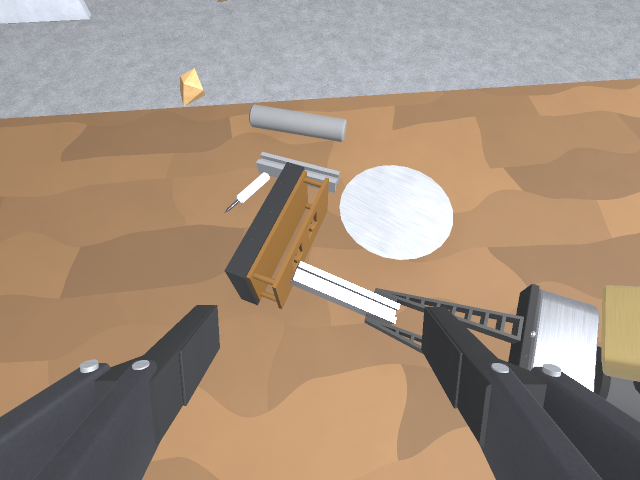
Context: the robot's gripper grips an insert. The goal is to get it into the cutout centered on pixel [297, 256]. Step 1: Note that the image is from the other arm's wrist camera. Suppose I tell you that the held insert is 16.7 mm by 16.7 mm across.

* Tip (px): (295, 272)
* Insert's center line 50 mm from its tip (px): (350, 296)
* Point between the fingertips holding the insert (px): (369, 305)
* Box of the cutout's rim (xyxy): [292, 242, 302, 270]
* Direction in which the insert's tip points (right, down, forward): [-0.91, -0.40, -0.09]
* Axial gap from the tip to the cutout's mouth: 0.0046 m
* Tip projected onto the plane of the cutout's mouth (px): (289, 270)
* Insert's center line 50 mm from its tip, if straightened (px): (353, 294)
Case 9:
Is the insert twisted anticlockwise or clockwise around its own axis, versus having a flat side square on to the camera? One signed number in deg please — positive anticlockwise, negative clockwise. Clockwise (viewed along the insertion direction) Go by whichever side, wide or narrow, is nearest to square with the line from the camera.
-16
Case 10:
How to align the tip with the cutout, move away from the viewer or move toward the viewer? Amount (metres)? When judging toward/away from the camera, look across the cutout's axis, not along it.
Can't tell exactly from this view: probably between 0.0000 m and 0.0160 m away. I'd look again from closer, or from another side.
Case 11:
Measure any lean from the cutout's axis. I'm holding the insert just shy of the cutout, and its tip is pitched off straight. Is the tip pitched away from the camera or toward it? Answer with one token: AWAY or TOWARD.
TOWARD
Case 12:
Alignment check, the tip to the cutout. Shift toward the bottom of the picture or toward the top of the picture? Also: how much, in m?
Up, 0.0134 m
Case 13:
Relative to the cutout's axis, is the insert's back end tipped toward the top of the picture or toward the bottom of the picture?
Down
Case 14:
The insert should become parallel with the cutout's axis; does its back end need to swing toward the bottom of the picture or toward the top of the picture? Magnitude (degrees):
Up, 3°
